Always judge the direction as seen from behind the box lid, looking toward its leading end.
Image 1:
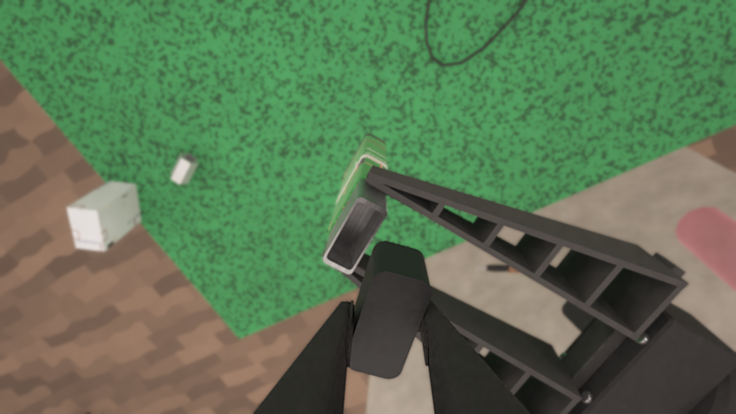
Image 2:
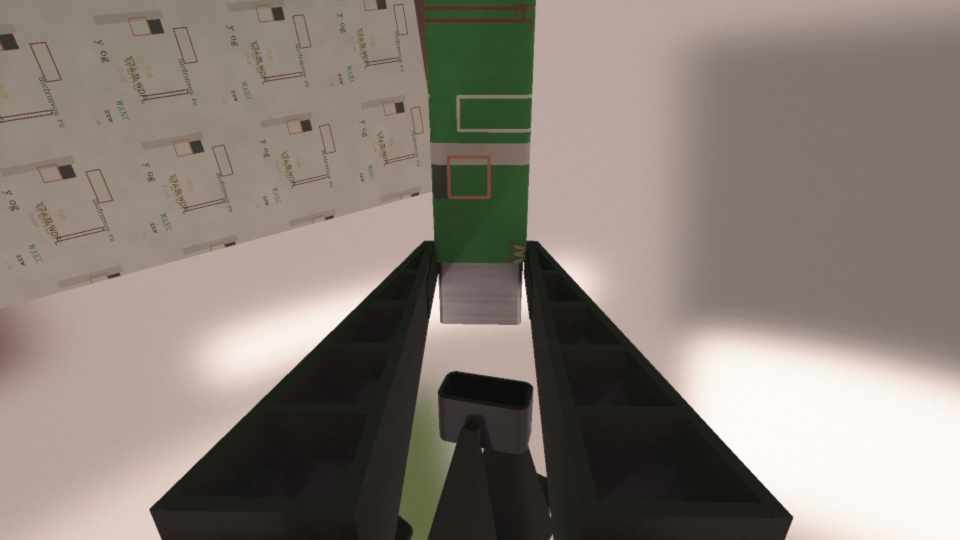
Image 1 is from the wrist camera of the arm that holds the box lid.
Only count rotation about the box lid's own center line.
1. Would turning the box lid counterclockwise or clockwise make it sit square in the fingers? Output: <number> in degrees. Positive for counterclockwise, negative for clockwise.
18
